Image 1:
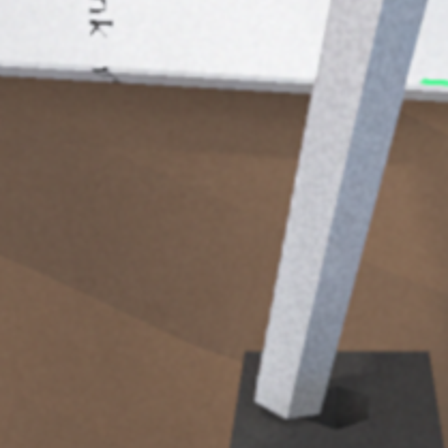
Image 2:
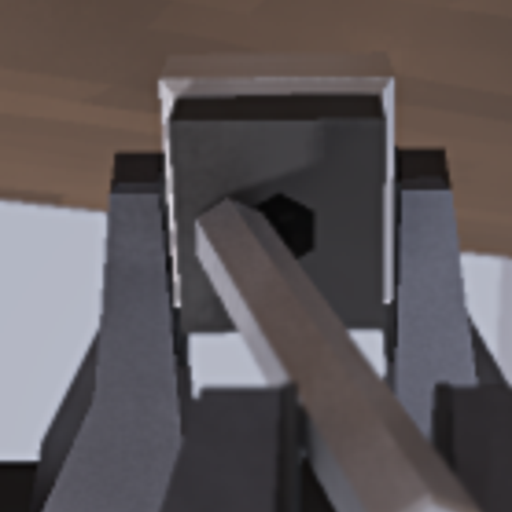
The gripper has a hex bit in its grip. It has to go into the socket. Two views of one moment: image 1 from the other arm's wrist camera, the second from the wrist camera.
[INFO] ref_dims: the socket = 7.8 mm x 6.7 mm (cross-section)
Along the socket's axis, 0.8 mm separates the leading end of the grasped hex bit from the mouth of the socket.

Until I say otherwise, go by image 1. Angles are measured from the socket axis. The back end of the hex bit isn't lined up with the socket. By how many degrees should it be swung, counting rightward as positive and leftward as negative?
-13.2°
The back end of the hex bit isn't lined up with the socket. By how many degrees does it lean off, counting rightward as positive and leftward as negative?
+13.2°
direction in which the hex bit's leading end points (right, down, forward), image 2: [-0.26, -0.47, 0.84]
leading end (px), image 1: (287, 400)
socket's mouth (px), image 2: (280, 230)
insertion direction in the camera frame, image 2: [-0.04, -0.50, 0.87]
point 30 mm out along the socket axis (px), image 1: (336, 67)
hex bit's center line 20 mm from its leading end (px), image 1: (332, 201)
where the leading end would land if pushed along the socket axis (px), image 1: (287, 406)
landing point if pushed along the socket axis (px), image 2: (229, 230)
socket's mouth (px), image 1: (336, 407)
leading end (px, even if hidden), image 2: (228, 233)
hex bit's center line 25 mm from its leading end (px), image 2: (288, 327)
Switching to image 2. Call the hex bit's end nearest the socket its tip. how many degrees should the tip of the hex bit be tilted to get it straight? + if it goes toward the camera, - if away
+1.9°
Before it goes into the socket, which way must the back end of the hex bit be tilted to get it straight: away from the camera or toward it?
The back end must be tilted 1.9° away from the camera.
